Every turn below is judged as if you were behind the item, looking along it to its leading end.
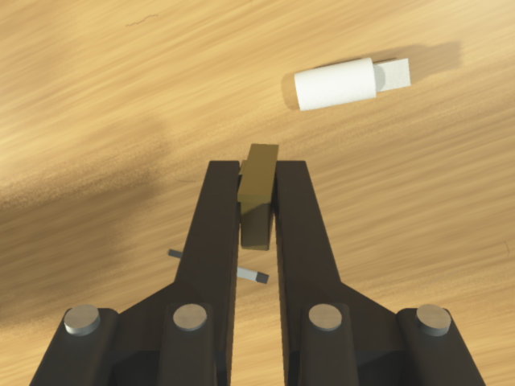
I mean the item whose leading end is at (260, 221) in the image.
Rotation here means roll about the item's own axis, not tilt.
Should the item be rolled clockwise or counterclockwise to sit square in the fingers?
counterclockwise

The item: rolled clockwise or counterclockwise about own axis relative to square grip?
clockwise
